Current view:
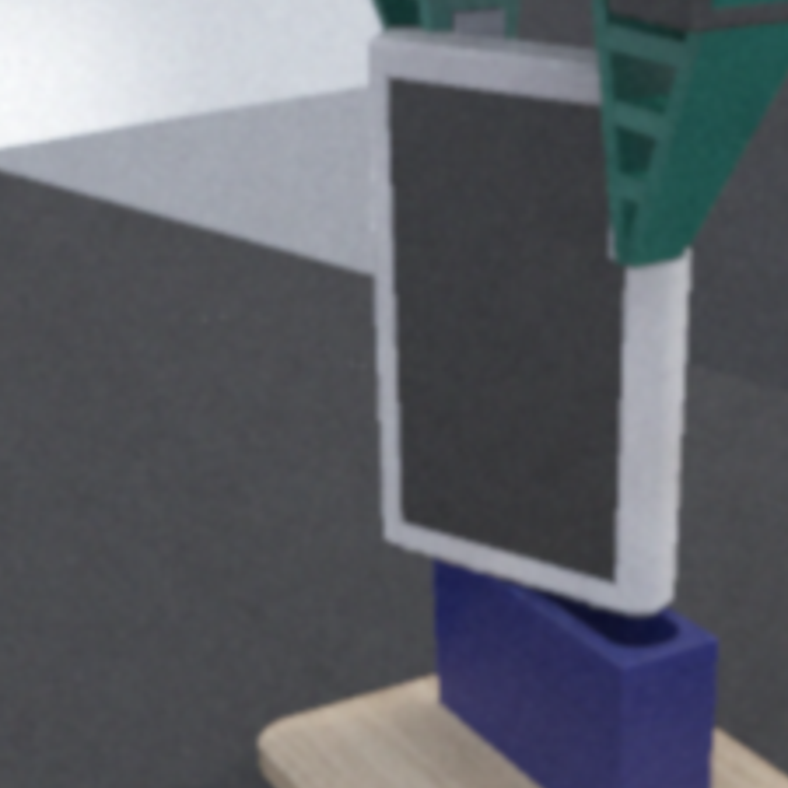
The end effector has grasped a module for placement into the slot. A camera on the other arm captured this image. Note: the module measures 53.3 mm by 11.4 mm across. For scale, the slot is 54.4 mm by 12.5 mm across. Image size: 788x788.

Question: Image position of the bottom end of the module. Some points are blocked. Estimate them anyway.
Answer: (524, 567)

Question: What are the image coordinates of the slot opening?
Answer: (565, 581)

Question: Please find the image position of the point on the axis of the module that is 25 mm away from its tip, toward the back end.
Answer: (524, 426)

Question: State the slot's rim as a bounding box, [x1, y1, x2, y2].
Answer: [451, 519, 694, 654]

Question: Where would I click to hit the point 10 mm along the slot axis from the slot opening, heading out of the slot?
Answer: (564, 525)

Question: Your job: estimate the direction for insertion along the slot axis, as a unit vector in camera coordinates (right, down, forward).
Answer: [0.01, 0.90, 0.44]

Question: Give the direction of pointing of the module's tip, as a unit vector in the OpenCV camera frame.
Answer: [0.00, 0.88, 0.47]

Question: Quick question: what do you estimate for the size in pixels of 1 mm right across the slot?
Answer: 6.1

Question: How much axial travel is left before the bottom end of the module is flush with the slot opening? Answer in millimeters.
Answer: 1 mm

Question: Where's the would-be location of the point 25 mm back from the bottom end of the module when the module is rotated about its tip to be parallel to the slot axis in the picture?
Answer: (521, 424)

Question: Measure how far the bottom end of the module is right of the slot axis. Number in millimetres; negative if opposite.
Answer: -7

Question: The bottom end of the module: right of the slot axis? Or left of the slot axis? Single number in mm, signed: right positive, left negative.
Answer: -7

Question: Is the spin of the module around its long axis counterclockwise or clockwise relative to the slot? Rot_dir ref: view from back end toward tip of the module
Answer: counterclockwise

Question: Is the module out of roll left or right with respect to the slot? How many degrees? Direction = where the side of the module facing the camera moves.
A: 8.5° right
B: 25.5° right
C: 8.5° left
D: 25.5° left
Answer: B

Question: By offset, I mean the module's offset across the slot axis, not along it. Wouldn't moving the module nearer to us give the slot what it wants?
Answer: Yes

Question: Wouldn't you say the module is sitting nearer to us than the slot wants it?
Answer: No

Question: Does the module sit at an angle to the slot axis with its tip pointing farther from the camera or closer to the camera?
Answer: farther

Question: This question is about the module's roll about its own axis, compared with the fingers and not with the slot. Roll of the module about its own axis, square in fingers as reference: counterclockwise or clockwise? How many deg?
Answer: 24.6° counterclockwise
